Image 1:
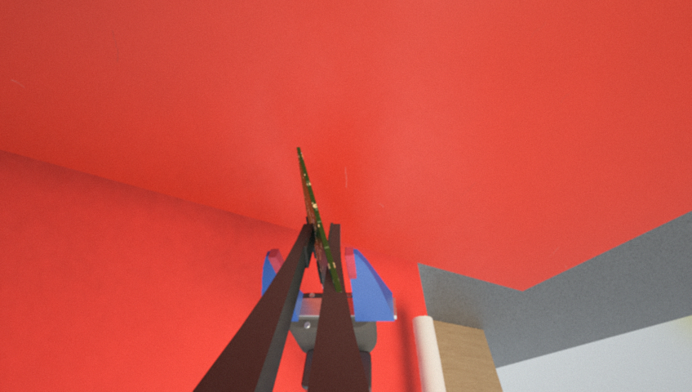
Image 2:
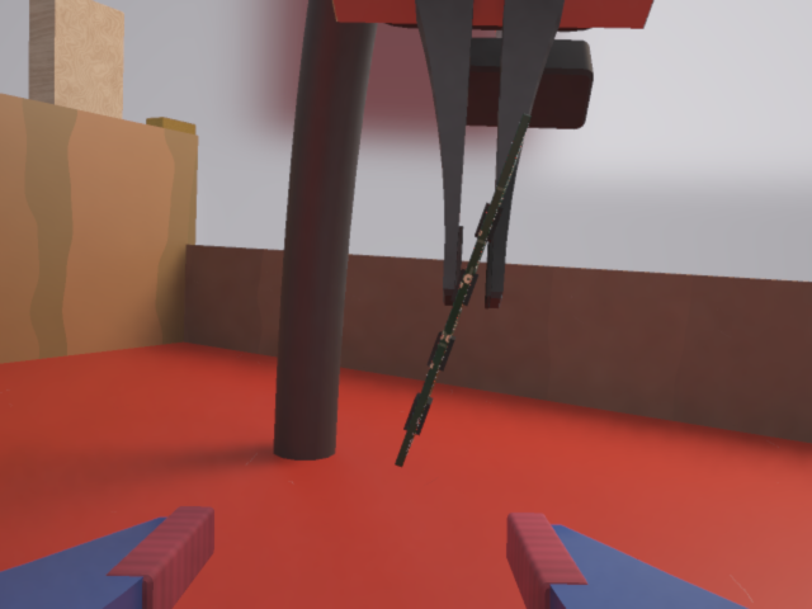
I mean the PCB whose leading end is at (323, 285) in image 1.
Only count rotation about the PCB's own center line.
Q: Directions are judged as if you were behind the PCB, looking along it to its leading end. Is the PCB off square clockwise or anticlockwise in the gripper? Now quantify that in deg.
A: 17° anticlockwise
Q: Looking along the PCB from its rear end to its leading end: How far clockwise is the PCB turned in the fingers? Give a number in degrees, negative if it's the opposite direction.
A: -17
